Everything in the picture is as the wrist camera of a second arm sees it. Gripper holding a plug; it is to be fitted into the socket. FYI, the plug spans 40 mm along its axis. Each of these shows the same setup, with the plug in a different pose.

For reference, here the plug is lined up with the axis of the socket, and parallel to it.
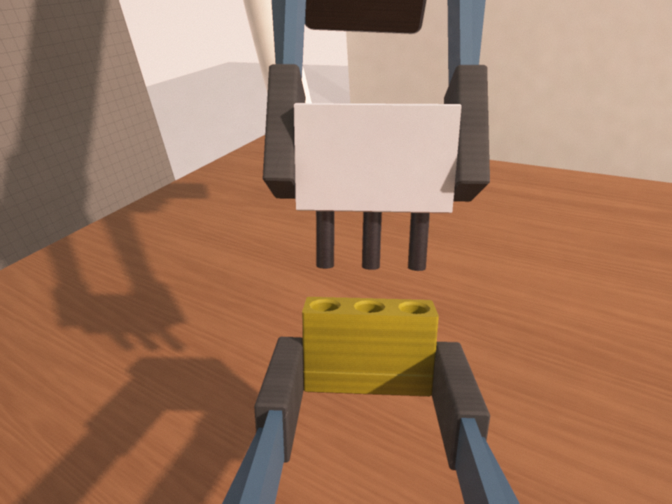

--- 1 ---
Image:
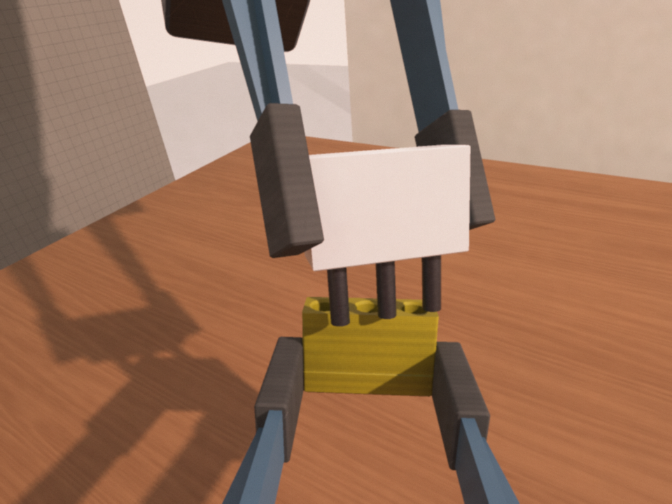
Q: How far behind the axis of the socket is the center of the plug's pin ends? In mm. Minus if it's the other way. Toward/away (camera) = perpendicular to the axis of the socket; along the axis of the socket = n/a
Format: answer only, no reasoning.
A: -7.9
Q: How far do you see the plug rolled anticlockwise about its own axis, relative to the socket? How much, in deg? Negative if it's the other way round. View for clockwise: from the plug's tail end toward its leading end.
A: 15.4
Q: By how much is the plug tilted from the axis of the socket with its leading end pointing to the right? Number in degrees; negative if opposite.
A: 4.4
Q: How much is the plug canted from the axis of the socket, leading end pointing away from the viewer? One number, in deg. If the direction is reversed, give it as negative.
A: -0.6
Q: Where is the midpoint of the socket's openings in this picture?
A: [369, 306]
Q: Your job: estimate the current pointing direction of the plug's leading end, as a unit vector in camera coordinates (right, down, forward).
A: [0.07, 0.96, 0.26]

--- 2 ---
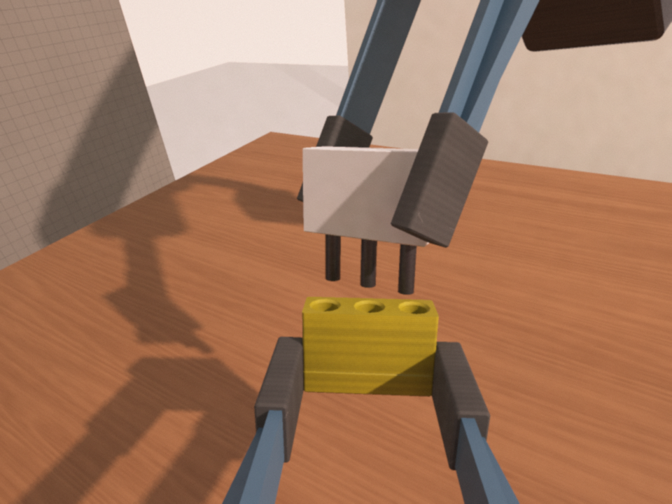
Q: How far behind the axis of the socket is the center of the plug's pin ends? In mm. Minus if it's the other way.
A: 15.3
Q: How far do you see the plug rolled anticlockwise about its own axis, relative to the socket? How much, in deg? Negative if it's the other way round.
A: -24.0
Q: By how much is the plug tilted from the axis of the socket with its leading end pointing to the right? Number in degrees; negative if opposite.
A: 0.1
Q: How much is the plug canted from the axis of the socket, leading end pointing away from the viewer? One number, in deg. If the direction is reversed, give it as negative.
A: -0.1
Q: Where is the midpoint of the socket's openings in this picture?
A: [369, 306]
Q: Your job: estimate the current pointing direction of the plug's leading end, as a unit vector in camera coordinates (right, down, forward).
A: [-0.01, 0.96, 0.28]

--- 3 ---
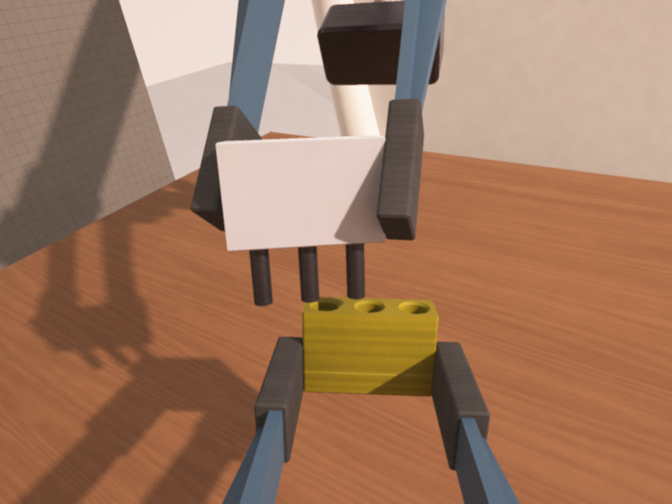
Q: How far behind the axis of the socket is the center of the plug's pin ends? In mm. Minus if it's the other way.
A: -3.9
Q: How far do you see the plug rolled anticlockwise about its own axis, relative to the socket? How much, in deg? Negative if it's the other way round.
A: 8.8
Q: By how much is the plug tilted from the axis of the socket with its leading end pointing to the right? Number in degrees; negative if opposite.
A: 2.5
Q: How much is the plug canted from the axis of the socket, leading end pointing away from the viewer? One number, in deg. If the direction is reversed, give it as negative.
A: 0.1
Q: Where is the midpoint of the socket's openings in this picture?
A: [369, 306]
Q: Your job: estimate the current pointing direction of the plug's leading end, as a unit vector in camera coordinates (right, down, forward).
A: [0.04, 0.96, 0.28]
